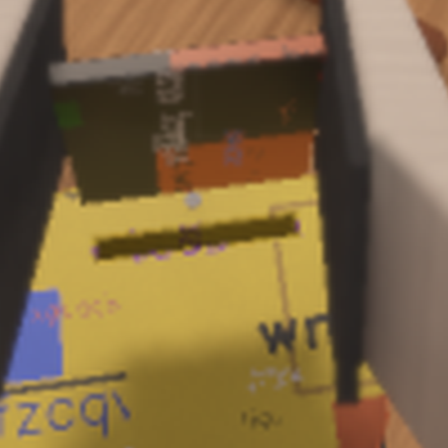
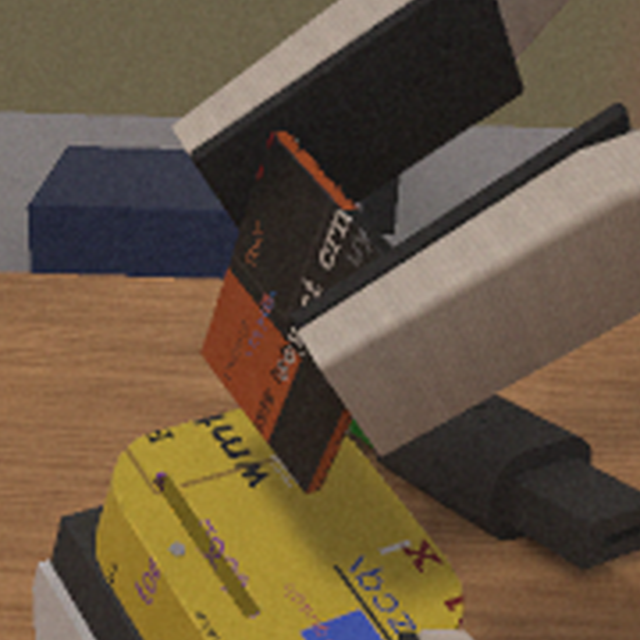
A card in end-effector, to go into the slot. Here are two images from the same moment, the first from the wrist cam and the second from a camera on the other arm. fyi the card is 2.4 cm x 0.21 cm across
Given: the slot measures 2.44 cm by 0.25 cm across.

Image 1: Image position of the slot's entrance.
(196, 236)
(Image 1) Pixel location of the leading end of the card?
(194, 182)
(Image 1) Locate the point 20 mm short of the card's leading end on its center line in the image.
(190, 111)
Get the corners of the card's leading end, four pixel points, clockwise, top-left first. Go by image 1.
(80, 186), (303, 158), (306, 177), (81, 206)
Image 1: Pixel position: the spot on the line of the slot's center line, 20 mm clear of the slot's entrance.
(193, 180)
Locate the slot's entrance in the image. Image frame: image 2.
(205, 541)
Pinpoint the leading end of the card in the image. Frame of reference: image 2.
(257, 420)
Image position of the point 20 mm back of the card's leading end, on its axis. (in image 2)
(307, 291)
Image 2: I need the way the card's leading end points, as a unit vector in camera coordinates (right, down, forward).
[-0.23, 0.66, 0.72]
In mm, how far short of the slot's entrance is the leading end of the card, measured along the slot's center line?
22.5 mm
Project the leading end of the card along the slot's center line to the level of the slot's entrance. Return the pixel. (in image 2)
(212, 539)
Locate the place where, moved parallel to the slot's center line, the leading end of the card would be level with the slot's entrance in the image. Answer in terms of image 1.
(197, 245)
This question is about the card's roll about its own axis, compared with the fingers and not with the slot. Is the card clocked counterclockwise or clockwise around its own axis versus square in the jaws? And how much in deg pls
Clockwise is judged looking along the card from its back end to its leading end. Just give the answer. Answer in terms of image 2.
8° counterclockwise
